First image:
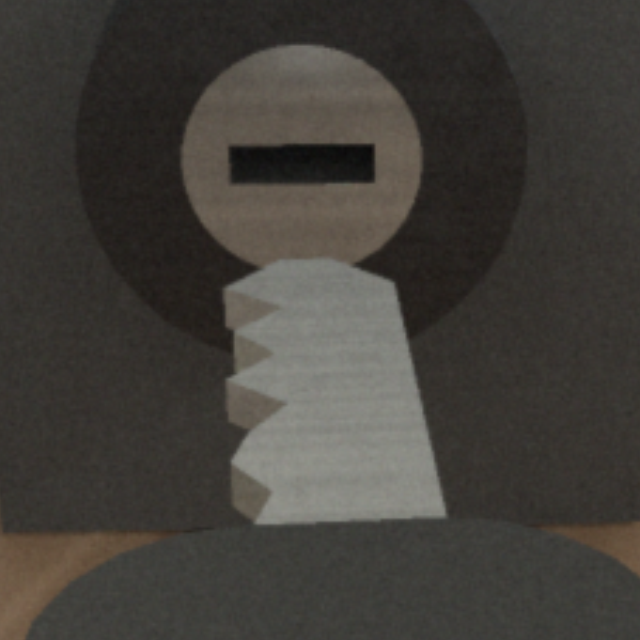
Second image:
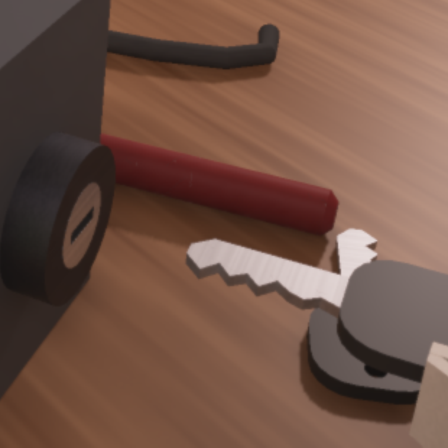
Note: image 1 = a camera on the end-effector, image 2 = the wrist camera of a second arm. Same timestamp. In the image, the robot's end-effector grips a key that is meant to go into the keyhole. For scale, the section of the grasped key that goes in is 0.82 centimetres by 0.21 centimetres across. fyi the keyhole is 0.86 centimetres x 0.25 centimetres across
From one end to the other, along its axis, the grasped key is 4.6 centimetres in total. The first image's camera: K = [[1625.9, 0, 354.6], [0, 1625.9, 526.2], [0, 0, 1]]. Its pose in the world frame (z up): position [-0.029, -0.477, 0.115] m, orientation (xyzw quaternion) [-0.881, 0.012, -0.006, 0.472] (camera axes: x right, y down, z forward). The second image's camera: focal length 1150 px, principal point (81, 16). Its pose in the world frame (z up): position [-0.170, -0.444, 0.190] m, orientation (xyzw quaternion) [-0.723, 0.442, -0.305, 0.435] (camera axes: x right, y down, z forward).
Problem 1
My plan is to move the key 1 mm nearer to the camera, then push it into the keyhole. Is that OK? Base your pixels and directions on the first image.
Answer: No. That move goes the wrong way. Tilt the key's rear end 3 deg to the left, pivoting on its tip. Shift the key 1 mm further from the camera. Then push it straight in.
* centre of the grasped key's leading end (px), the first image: (305, 278)
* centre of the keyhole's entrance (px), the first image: (302, 164)
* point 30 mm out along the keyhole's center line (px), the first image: (302, 415)
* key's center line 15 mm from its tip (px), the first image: (324, 431)
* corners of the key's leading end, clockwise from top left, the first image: (280, 259), (329, 258), (330, 296), (281, 297)
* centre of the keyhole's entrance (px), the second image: (82, 225)
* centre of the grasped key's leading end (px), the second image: (188, 253)
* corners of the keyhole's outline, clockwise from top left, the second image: (93, 205), (92, 217), (70, 246), (71, 233)
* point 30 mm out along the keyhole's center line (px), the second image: (260, 283)
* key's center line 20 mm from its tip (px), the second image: (315, 291)
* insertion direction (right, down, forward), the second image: [-0.90, -0.23, 0.36]
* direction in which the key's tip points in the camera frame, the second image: [-0.92, -0.22, 0.32]
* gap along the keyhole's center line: 18 mm
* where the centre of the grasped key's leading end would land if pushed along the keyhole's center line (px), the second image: (83, 219)
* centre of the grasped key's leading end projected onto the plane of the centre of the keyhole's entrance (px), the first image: (304, 147)
